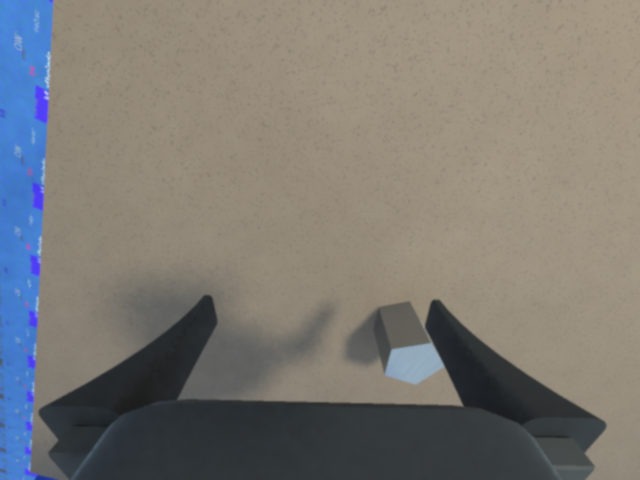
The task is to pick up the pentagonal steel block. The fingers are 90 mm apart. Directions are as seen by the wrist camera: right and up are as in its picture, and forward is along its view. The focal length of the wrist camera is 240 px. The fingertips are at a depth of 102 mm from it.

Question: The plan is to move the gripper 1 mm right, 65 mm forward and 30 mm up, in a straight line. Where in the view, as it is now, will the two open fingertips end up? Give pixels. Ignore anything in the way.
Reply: (257, 239) and (387, 241)

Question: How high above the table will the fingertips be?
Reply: -8 mm

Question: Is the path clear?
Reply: No.

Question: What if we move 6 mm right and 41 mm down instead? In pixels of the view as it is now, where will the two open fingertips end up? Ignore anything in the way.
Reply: (228, 404) and (441, 409)

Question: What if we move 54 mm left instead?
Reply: (88, 309) and (299, 313)

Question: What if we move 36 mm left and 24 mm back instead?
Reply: (74, 330) and (350, 335)

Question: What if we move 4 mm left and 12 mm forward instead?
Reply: (217, 301) and (407, 305)

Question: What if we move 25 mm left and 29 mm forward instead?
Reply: (193, 293) and (358, 296)

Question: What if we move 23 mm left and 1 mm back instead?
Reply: (160, 309) and (373, 313)

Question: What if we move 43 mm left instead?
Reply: (115, 309) and (326, 313)

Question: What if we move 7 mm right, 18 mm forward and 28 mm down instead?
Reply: (245, 354) and (426, 358)
